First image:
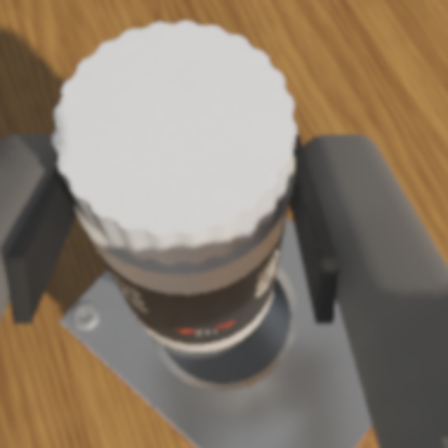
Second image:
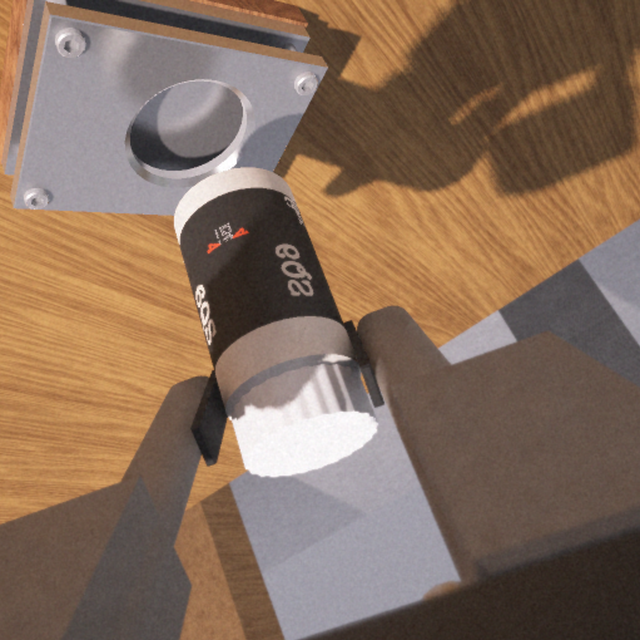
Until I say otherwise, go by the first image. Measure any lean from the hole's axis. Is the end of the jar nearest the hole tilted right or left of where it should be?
left

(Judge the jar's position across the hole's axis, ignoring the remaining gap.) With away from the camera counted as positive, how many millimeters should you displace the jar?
-0.9 mm

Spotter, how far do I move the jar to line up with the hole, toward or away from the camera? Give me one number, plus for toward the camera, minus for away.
+0.9 mm

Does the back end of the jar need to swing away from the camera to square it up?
Yes

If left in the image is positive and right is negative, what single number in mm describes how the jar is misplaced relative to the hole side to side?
+2.4 mm

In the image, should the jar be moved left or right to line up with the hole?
Right
